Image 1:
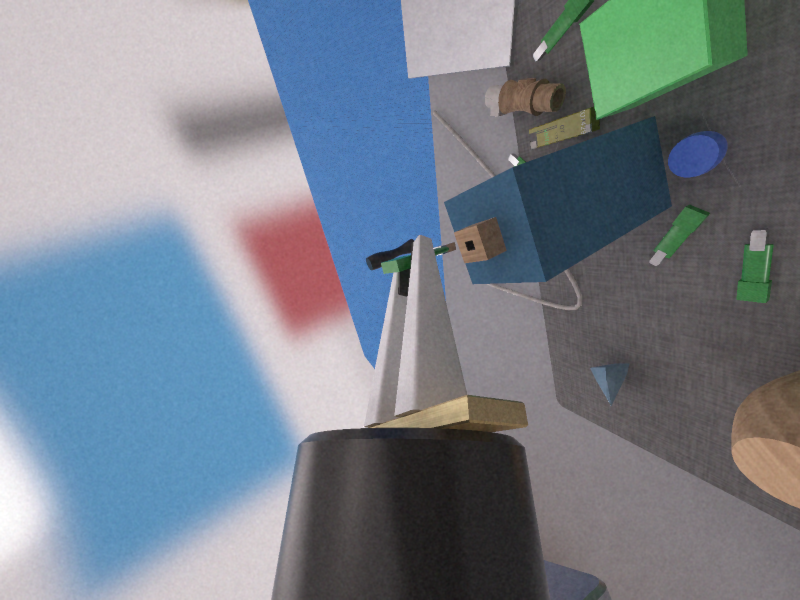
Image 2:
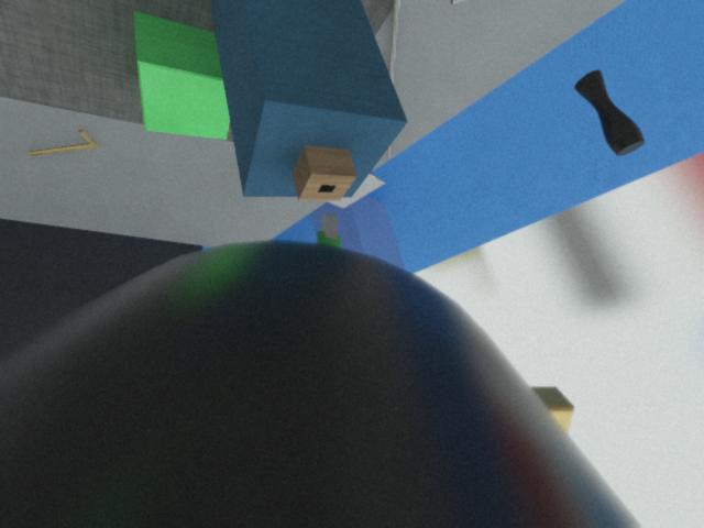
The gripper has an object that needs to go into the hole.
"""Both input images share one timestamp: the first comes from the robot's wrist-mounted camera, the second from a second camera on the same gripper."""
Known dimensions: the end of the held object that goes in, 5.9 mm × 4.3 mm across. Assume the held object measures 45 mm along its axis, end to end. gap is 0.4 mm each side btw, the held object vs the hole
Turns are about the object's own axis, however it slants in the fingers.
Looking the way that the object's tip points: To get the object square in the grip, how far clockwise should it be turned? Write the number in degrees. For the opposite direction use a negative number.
-28
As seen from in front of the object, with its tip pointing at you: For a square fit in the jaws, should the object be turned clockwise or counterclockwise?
Clockwise
